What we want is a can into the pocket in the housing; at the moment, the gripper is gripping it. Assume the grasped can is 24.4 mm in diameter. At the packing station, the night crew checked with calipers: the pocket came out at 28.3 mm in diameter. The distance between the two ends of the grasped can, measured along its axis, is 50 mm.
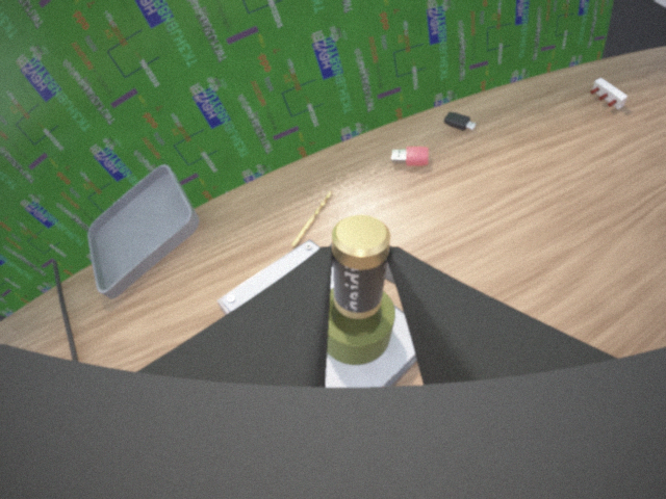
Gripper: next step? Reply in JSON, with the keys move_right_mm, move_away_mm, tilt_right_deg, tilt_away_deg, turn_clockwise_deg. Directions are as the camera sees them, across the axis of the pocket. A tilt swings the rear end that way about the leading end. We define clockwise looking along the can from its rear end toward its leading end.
{"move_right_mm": -0.1, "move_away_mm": 1.0, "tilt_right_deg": 0, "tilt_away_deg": 0, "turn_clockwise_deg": 0}
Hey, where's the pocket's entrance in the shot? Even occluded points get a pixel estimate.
(356, 311)
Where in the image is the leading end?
(357, 300)
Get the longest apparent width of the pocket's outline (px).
52 px
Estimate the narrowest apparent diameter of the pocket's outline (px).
43 px
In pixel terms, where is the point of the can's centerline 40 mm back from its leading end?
(360, 247)
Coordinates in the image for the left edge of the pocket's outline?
(330, 309)
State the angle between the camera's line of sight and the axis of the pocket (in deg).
33°
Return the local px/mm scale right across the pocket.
1.8
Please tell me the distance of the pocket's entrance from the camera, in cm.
19.2 cm
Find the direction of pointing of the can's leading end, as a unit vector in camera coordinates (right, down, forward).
[0.02, 0.68, 0.73]
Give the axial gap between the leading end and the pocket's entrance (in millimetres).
11.3 mm
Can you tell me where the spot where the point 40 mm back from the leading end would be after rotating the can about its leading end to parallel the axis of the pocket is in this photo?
(361, 247)
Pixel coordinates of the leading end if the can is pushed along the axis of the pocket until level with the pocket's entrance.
(357, 312)
